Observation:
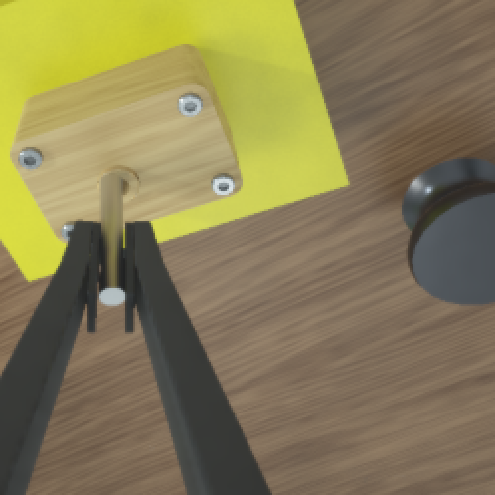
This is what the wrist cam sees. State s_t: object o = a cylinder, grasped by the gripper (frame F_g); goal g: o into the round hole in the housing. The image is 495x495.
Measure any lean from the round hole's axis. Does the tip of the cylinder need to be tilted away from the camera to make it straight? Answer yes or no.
yes
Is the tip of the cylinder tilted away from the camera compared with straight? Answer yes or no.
no
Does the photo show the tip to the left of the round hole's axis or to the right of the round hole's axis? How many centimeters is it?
0.20 cm left
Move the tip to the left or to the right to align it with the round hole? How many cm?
0.20 cm right
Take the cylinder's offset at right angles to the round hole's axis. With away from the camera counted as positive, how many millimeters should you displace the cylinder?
3.1 mm
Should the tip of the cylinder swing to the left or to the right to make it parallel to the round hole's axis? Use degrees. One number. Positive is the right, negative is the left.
+2.4
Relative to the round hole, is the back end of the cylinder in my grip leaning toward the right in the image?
Yes
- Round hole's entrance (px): (118,187)
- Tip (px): (111,181)
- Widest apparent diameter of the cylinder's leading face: 21 px
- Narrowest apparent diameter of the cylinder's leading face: 16 px
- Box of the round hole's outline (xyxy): [107, 177, 130, 196]
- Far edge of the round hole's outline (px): (118,196)
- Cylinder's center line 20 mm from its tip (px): (112,237)
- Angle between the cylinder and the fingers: 15.7 degrees
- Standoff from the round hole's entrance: 0.16 cm
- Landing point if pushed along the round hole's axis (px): (111,177)
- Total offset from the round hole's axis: 0.37 cm
